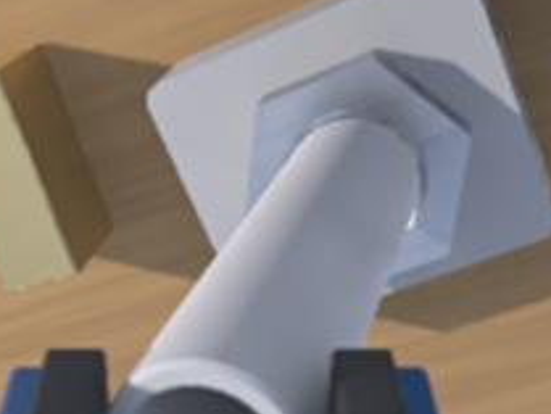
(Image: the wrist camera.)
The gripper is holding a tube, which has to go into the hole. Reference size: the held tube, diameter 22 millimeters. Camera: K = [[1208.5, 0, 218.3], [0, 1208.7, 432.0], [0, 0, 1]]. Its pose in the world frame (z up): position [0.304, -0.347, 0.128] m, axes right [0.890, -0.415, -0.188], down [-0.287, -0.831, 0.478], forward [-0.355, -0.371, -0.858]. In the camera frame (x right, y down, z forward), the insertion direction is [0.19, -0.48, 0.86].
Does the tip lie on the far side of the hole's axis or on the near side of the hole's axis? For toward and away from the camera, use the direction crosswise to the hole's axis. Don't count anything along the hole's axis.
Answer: near side
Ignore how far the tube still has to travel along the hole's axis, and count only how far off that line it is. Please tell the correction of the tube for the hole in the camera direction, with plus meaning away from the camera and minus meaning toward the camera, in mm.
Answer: +3.1 mm
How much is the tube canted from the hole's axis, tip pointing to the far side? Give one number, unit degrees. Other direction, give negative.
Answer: -1.0
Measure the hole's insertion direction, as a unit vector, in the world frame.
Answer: [0.00, 0.00, -1.00]
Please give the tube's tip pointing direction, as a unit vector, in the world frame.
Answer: [0.06, -0.03, -1.00]
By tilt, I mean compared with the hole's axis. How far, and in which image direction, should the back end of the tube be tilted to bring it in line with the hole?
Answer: 3.9° to the right
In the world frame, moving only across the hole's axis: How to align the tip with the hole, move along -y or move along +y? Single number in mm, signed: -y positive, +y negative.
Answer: 2.4
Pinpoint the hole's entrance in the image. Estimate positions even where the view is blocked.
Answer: [353, 182]
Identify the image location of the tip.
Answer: [353, 184]
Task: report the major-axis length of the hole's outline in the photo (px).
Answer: 129 px
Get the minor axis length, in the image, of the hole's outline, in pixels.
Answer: 125 px
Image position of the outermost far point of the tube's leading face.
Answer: [334, 244]
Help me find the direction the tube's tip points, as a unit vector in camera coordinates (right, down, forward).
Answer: [0.26, -0.47, 0.84]
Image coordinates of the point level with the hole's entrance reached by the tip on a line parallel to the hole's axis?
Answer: [359, 165]
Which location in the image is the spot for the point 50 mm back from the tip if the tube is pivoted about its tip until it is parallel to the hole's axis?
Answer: [317, 300]
